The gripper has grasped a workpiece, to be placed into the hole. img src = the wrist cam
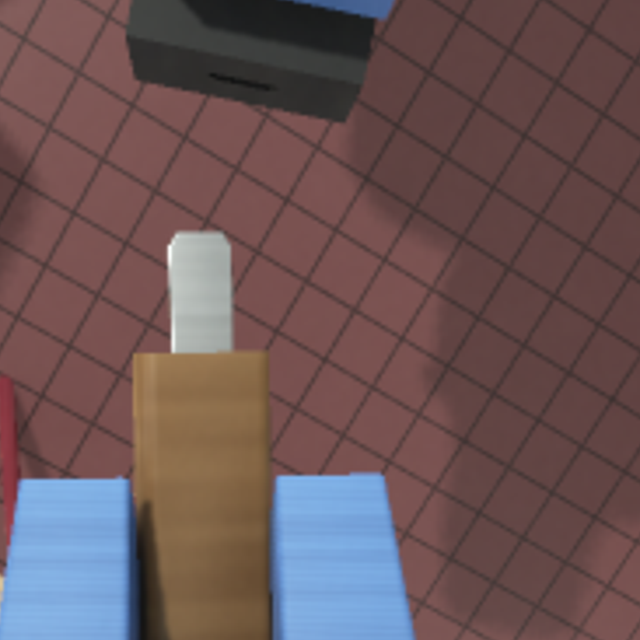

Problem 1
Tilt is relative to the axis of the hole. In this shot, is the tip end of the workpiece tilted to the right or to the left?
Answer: It's tilted to the left.
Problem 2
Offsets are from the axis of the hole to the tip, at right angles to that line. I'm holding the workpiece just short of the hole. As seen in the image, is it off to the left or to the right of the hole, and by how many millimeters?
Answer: To the left, 1.1 mm
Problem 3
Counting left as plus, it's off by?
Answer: 1.1 mm
